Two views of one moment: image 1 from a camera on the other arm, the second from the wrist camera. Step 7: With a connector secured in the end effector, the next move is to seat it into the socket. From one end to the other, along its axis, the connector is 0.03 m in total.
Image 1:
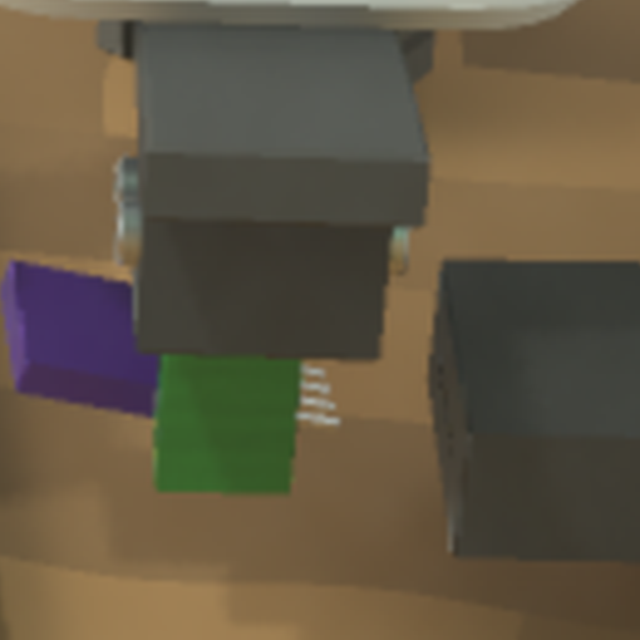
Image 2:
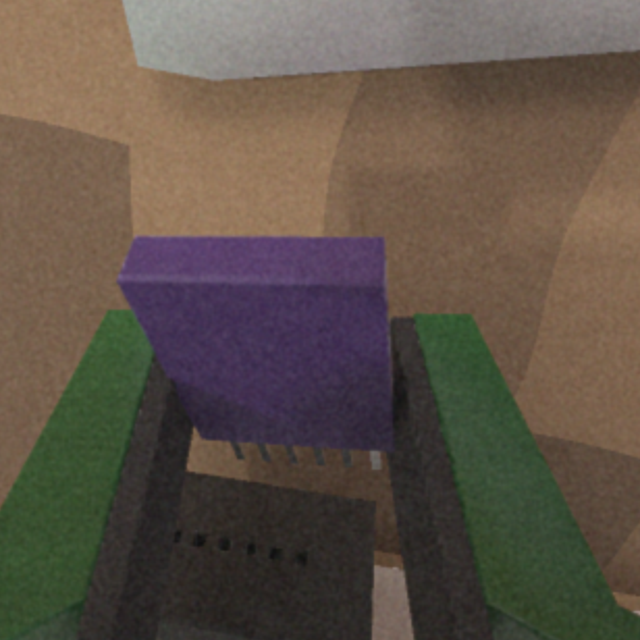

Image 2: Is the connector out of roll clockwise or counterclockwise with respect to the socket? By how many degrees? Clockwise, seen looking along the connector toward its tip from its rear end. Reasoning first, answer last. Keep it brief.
Across its tip, its midline runs from (238, 455) to (380, 465)
Matched to the socket, that would run from (238, 453) to (380, 467)
So it's rolled about 1° counterclockwise
=> Counterclockwise, 1 degree
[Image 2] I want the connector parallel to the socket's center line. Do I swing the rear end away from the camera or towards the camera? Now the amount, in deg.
Away, 15 degrees
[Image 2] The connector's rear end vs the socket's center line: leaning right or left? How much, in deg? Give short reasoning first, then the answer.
Tip at (308, 460)
30 mm back along its center line: (250, 260)
If it were straight, that would be at (319, 179)
The difference has a component of 70.2 px left
At about 14.96 px/mm, that's 70.2 / 14.96 = 4.7 mm
Its rear end leans asin(4.7 / 30) = 9° that way, so its tip points right
=> Left, 9 degrees
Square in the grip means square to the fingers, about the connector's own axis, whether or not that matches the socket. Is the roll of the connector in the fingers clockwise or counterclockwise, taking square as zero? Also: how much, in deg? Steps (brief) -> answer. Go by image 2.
Across its tip, its midline runs from (238, 455) to (380, 465)
Square in the fingers, that would run from (237, 463) to (380, 456)
So it's rolled about 6° clockwise
=> Clockwise, 6 degrees
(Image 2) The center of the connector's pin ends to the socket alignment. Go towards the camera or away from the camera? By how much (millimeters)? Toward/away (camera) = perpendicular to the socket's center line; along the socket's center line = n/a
Towards, 1.4 mm
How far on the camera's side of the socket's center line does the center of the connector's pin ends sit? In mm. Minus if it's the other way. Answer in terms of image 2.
-1.4
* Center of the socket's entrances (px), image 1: (445, 405)
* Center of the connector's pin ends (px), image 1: (325, 384)
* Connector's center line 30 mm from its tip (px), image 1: (17, 325)
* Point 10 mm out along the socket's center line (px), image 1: (334, 402)
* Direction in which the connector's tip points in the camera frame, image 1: [0.96, 0.17, 0.21]
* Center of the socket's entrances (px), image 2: (237, 546)
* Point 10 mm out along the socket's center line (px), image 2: (235, 478)
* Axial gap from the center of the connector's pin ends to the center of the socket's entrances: 10.2 mm
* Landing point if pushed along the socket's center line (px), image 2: (305, 529)
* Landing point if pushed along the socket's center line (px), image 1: (436, 386)
